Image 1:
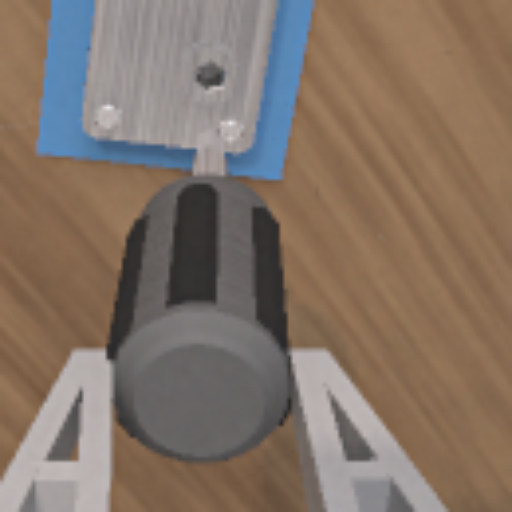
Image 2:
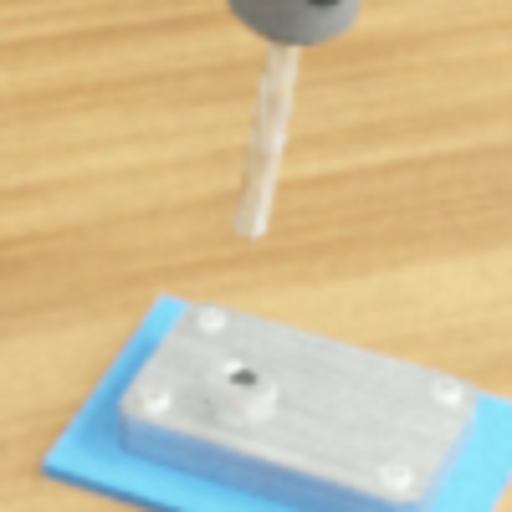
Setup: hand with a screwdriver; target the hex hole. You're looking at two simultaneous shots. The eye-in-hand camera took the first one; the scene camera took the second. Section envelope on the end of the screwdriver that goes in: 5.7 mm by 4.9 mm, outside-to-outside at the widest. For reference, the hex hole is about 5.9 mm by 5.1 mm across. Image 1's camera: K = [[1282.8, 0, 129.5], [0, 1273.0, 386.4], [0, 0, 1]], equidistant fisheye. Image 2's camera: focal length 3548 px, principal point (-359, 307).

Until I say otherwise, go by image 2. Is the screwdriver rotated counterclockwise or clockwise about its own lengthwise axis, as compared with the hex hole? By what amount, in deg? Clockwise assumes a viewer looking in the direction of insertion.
Unclear from this view: somewhere between 23 degrees clockwise and 14 degrees counterclockwise. A closer look or another angle would help.
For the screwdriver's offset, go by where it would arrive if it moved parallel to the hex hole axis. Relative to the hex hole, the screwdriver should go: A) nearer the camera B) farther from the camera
A
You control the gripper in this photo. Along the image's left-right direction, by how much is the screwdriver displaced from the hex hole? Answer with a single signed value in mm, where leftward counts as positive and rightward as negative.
+1.8 mm
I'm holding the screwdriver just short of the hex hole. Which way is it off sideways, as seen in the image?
Left.
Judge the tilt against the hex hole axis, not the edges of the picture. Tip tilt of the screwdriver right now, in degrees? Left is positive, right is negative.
+4°
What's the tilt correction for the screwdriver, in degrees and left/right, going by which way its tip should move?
4° right
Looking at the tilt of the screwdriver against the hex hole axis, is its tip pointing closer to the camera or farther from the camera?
closer
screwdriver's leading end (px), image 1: (210, 142)
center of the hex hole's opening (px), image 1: (210, 77)
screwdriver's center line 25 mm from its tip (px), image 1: (208, 191)
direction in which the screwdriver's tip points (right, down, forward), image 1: [0.07, -0.51, 0.86]
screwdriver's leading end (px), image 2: (248, 230)
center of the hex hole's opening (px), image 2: (243, 374)
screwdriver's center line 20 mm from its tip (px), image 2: (267, 133)
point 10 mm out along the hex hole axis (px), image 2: (248, 330)
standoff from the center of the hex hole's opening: 30.5 mm
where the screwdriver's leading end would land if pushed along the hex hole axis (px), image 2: (233, 366)
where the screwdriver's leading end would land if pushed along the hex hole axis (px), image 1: (202, 86)
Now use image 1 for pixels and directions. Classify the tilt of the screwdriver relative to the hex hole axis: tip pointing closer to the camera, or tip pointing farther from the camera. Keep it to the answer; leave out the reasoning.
farther
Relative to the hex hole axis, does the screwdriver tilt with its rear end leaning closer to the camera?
yes
